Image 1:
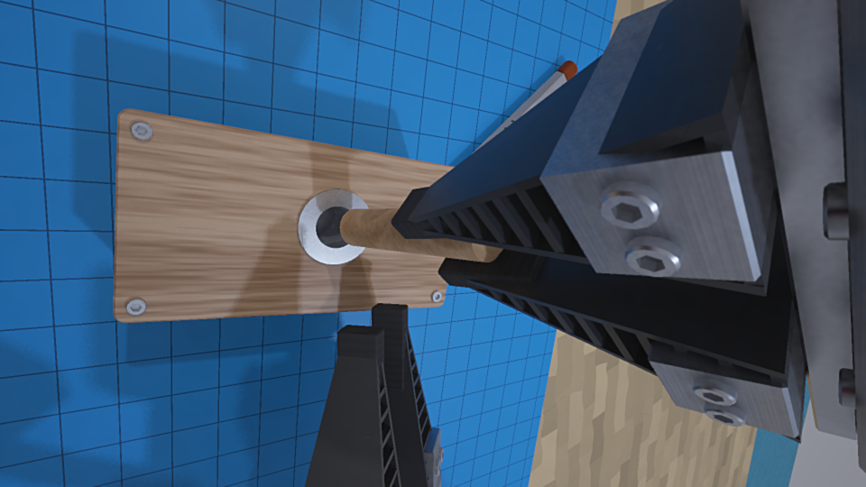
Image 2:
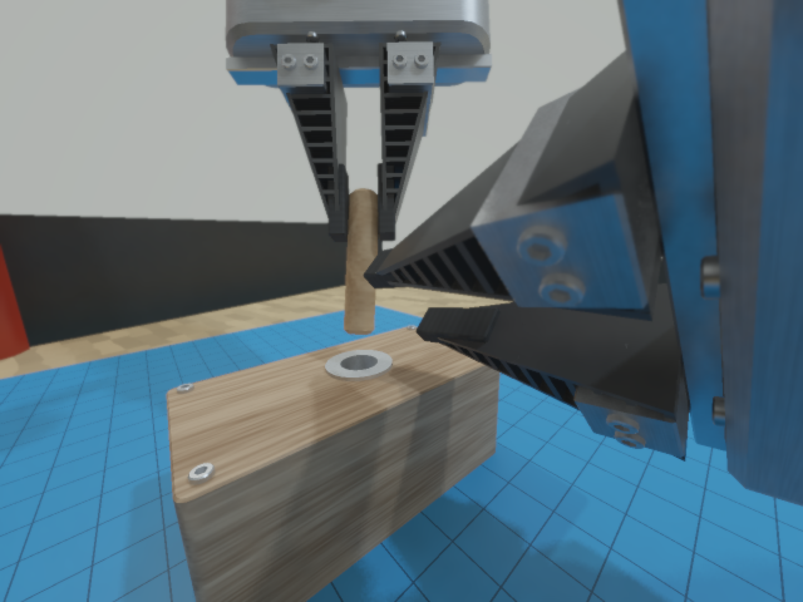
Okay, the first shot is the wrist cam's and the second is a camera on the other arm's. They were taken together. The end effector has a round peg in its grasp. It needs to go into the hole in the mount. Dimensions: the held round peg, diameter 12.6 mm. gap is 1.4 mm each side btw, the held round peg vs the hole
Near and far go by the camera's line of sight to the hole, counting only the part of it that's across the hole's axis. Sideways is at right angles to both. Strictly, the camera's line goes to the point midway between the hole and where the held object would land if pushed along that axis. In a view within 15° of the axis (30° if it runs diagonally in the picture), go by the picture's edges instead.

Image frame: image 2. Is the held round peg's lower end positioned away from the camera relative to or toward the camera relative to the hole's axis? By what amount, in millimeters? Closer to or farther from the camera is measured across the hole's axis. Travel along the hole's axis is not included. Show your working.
Image 2: tip at [358, 333], hole at [359, 362]
Image 1: tip at [353, 227], hole at [337, 227]
Let g be the gap along the axis, d the offset away from image 2's camera, and s the offset to the right in image 2
s ≈ 0.5 mm
In image 2 it looks 11.5 mm out along the axis: 0.92 g + 0.4 d = 11.5
In image 1 it looks -2.9 mm across the axis (down is positive): -1.0 d + 0.06 s = -2.9
Solving: g = 11.2 mm, d = 2.9 mm
Answer: away, 2.9 mm
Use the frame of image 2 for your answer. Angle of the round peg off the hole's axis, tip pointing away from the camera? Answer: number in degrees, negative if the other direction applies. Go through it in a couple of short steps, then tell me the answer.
If it were straight, the round peg would be seen about 72° from end-on
It's seen about 86° from end-on
Its back end leans 86 - 72 = 14° away from the camera, so its tip points toward the camera
Answer: -14
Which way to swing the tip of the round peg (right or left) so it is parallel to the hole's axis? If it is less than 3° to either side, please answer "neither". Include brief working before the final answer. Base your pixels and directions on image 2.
Tip at [358, 333]
50 mm back along its center line: [363, 214]
If it were straight, that would be at [351, 207]
The difference has a component of 12.4 px right
At about 2.54 px/mm, that's 12.4 / 2.54 = 4.9 mm
Its back end leans asin(4.9 / 50) = 6° that way, so its tip points left
Answer: right
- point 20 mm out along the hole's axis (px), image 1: [356, 239]
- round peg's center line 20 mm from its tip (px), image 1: [389, 229]
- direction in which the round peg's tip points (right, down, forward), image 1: [-0.69, -0.06, 0.72]
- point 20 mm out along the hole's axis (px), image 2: [356, 315]
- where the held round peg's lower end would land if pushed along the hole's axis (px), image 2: [360, 359]
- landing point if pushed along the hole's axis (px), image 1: [342, 221]
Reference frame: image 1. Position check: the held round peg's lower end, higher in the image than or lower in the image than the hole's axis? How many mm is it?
higher, 2.9 mm
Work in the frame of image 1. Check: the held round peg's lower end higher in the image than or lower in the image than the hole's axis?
higher
